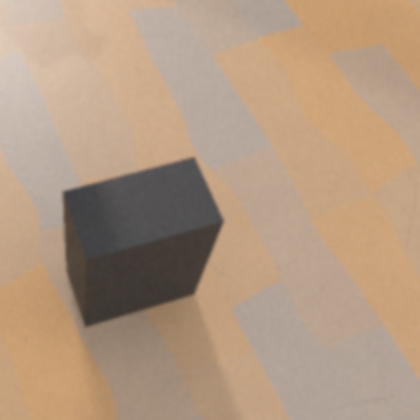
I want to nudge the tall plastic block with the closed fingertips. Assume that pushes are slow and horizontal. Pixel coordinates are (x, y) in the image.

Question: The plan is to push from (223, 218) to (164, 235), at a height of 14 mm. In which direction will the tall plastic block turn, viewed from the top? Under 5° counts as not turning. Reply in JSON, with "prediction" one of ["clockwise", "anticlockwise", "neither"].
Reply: {"prediction": "anticlockwise"}
